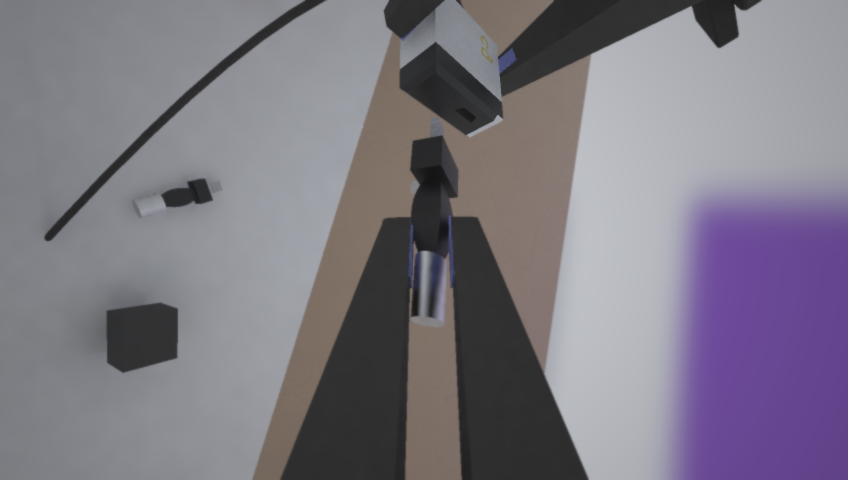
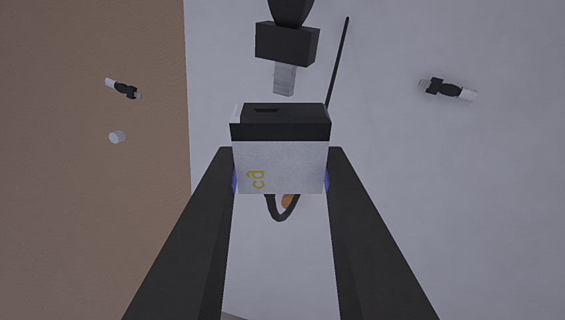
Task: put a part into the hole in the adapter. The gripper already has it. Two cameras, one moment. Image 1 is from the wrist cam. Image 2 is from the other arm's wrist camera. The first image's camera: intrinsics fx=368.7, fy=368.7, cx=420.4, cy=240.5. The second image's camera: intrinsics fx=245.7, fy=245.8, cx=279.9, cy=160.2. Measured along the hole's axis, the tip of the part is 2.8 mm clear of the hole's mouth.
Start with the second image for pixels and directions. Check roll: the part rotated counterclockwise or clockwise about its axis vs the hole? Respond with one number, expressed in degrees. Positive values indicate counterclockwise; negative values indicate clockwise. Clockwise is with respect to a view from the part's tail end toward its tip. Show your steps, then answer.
Across its tip, its midline runs from (272, 91) to (291, 96)
Matched to the hole, that would run from (271, 93) to (292, 95)
So it's rolled about 24° clockwise
=> -24
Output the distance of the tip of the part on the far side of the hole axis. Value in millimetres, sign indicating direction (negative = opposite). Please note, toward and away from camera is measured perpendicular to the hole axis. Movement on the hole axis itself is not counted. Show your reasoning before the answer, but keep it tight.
The second image: tip at (281, 94), hole at (266, 110)
The first image: tip at (438, 125), hole at (466, 114)
Let g be the gap along the axis, d the offset away from the second image's camera, and s the offset to the right in the second image
s ≈ 5.2 mm
In the second image it looks 5.4 mm out along the axis: 0.91 g + 0.41 d - 0.01 s = 5.4
In the first image it looks -8.7 mm across the axis (right is positive): -0.8 d - 0.59 s = -8.7
Solving: g = 2.8 mm, d = 7.0 mm
=> 7.0
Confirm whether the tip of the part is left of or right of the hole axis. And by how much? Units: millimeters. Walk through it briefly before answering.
Tip at (281, 94), hole at (266, 110)
Gap along the axis ≈ 2.8 mm
Pushed straight in, it lands at (281, 101)
Its miss has a component of 15.2 px right
Scale that way ≈ 2.93 px/mm
Offset = 15.2 / 2.93 = 5.2 mm
=> right, 5.2 mm
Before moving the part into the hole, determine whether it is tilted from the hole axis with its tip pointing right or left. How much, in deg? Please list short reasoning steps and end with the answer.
Tip at (281, 94)
20 mm back along its center line: (288, 29)
If it were straight, that would be at (282, 29)
The difference has a component of 6.0 px right
At about 3.35 px/mm, that's 6.0 / 3.35 = 1.8 mm
Its tail end leans asin(1.8 / 20) = 5° that way, so its tip points left
=> left, 5 degrees
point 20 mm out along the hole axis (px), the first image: (469, 172)
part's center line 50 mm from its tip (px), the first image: (429, 283)
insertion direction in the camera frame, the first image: [0.00, -0.95, 0.33]
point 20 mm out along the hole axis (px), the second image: (264, 44)
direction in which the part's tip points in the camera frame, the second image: [-0.09, 0.81, 0.58]
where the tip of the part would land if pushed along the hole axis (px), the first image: (438, 117)
